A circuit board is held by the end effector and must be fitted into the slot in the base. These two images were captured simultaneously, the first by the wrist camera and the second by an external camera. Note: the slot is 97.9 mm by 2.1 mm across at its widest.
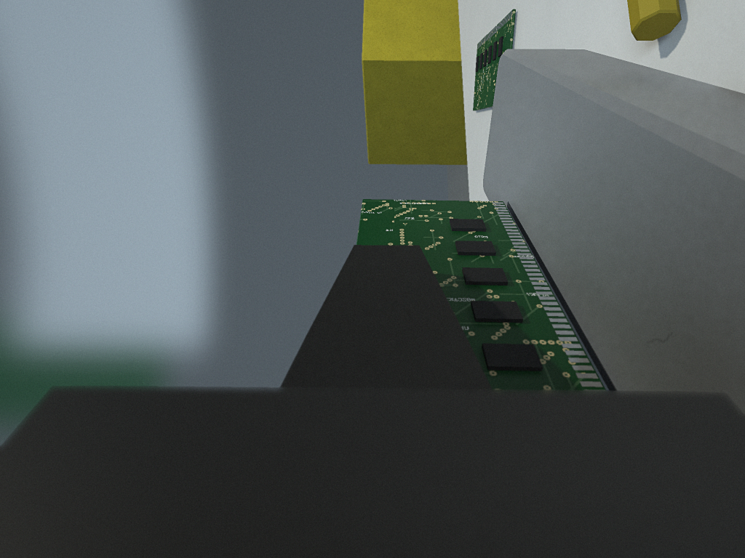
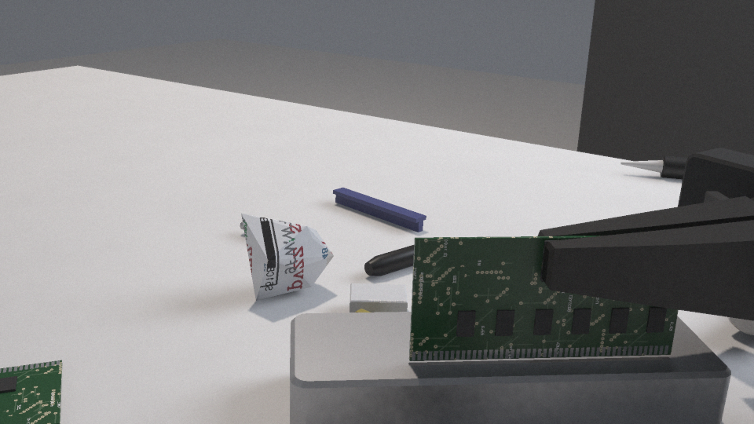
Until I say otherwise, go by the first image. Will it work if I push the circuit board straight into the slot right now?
Yes. It's lined up and straight, so guide it straight in.
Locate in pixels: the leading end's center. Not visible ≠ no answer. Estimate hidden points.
x=547, y=284
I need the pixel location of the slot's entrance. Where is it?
x=553, y=285
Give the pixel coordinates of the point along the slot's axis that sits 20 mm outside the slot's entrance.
x=469, y=284
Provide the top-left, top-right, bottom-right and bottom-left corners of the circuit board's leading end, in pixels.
x=505, y=204, x=640, y=451, x=636, y=458, x=504, y=209
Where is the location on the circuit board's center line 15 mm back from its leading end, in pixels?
x=484, y=283
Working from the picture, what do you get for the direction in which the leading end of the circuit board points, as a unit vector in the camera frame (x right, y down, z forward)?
[1.00, 0.02, -0.01]
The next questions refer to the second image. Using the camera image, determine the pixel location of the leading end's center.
x=541, y=357
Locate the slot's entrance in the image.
x=541, y=361
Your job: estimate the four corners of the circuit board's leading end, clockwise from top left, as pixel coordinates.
x=415, y=359, x=662, y=353, x=664, y=355, x=416, y=361
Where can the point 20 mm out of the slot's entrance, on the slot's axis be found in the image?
x=547, y=311
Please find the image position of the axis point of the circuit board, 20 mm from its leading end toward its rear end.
x=547, y=307
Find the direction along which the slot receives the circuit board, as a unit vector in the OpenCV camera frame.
[-0.03, 0.94, 0.33]
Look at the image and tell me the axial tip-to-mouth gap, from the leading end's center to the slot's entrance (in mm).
1.5 mm
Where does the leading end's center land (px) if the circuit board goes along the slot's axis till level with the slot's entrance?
x=541, y=360
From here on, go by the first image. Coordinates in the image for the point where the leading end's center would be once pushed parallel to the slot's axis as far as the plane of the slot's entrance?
x=553, y=284
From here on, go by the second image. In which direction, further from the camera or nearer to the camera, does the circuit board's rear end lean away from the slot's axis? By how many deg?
0°
